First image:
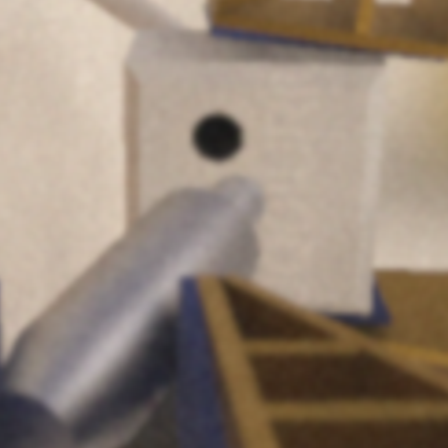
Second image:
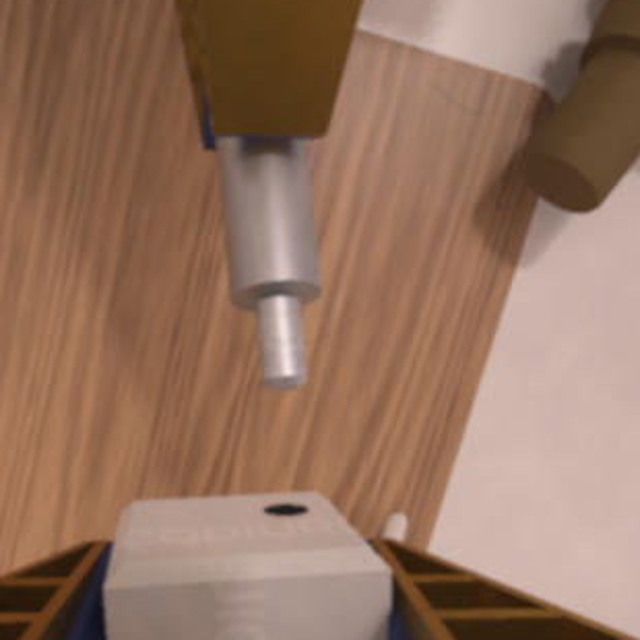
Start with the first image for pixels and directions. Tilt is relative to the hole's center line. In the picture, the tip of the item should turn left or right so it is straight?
left
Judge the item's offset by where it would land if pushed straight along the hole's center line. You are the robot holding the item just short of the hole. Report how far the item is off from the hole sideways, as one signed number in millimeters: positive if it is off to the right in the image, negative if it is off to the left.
+3 mm
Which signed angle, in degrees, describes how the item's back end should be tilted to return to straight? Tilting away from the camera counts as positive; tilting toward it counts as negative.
-4°
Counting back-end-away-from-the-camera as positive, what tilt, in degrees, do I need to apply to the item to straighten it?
-4 degrees
